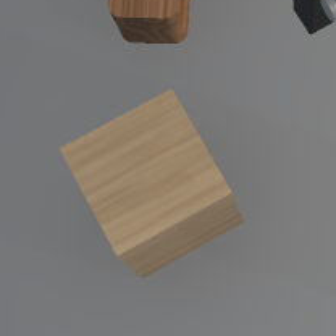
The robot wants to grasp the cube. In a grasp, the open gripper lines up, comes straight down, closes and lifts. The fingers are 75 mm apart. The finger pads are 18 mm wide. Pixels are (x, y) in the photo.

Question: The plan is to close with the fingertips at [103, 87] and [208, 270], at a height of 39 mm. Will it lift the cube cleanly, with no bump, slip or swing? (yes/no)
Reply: yes
